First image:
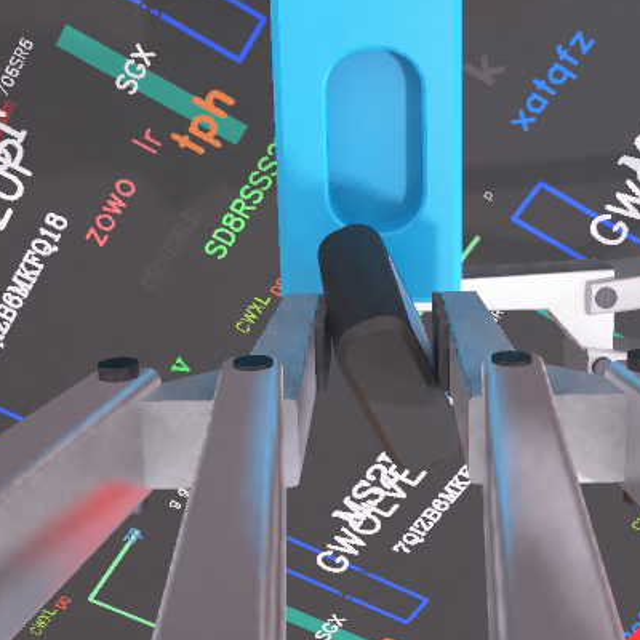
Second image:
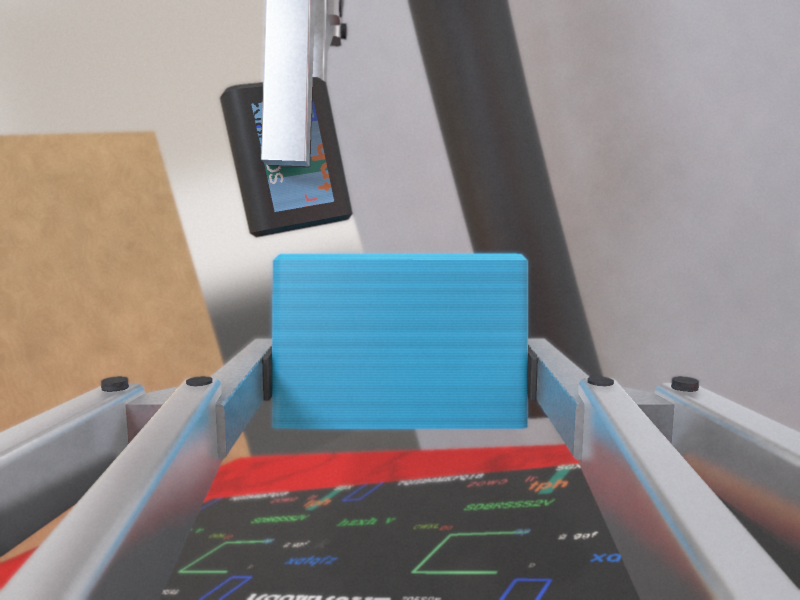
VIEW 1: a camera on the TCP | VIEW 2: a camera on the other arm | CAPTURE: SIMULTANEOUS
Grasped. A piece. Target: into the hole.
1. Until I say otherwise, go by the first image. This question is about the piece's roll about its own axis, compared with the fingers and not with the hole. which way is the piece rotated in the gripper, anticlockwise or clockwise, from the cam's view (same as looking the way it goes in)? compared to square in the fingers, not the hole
anticlockwise
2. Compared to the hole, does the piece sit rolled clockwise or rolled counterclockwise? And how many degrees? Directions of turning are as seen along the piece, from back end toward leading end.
counterclockwise, 24 deg
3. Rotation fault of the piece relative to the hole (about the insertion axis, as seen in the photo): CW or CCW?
CCW
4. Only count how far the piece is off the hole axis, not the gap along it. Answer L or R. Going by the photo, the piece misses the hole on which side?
L
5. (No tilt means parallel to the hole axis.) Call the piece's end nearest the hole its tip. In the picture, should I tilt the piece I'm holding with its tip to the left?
No
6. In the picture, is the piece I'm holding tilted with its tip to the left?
Yes
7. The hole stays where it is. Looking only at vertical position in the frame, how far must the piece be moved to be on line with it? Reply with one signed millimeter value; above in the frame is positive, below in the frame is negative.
+23.9 mm
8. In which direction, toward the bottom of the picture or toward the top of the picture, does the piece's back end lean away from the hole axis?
down
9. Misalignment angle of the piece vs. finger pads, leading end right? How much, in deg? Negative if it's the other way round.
-7
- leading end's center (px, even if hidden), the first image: (370, 289)
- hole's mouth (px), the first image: (374, 143)
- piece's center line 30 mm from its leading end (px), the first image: (395, 381)
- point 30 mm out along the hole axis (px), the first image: (374, 169)
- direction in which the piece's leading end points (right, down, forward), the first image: [-0.12, -0.39, 0.91]
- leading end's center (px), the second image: (303, 228)
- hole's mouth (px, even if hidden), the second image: (399, 257)
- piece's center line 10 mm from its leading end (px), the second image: (294, 188)
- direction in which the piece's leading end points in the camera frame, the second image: [0.19, 0.97, 0.11]
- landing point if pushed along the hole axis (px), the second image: (303, 258)
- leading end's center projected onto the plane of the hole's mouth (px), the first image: (371, 278)
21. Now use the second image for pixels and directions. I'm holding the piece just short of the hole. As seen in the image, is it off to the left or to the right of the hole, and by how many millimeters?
To the left, 23.7 mm
